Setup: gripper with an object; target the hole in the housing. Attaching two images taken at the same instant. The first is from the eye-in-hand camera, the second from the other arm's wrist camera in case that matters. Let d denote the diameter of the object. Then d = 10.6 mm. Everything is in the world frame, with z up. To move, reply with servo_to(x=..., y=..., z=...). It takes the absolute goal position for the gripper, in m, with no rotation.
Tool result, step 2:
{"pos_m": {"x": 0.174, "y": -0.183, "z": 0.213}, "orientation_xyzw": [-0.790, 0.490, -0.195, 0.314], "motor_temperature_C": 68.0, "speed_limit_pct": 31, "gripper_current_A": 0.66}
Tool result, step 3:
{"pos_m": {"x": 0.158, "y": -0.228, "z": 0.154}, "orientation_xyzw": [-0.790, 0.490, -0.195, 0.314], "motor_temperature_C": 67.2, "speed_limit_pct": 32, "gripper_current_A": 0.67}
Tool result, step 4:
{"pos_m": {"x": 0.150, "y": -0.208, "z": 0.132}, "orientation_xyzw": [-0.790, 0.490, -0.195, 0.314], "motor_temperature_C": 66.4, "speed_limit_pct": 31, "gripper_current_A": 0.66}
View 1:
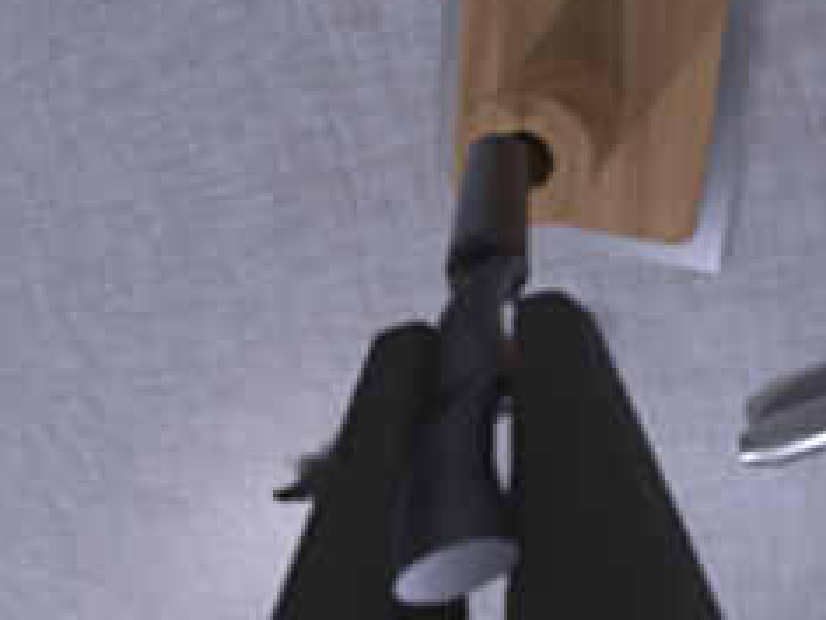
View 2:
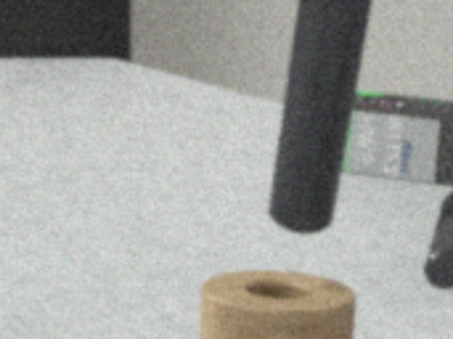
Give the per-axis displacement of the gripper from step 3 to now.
{"x": -0.008, "y": 0.020, "z": -0.022}
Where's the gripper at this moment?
{"x": 0.150, "y": -0.208, "z": 0.132}
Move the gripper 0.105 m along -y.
servo_to(x=0.150, y=-0.313, z=0.132)
